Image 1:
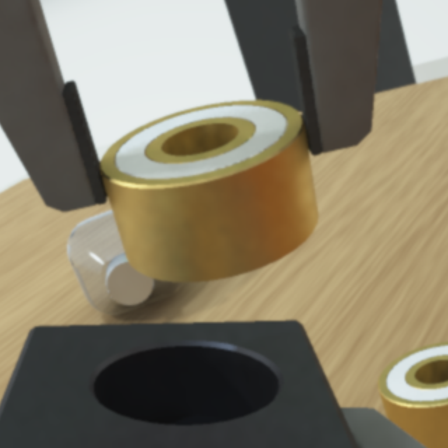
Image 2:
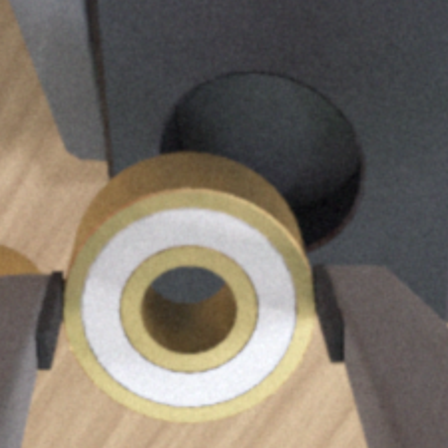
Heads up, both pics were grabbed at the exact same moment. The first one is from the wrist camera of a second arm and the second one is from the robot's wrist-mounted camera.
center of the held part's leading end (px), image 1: (220, 229)
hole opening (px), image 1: (186, 378)
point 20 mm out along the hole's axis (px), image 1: (184, 258)
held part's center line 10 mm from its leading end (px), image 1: (206, 168)
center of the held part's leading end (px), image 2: (187, 262)
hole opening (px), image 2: (257, 169)
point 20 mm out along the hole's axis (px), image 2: (235, 243)
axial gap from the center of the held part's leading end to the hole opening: 24.2 mm
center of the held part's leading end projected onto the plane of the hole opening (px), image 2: (220, 172)
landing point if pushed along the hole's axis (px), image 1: (219, 375)
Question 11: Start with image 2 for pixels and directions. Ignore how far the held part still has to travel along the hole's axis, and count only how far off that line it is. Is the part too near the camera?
No
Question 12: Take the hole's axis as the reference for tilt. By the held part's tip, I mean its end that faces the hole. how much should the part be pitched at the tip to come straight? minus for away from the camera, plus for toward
+15°
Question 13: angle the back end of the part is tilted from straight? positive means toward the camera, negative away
+15°
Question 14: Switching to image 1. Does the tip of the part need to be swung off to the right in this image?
No.
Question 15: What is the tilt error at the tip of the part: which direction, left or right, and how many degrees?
Right, 12°
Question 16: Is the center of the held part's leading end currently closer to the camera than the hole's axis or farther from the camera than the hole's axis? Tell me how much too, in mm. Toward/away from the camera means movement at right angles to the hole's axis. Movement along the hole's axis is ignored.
farther, 0.9 mm
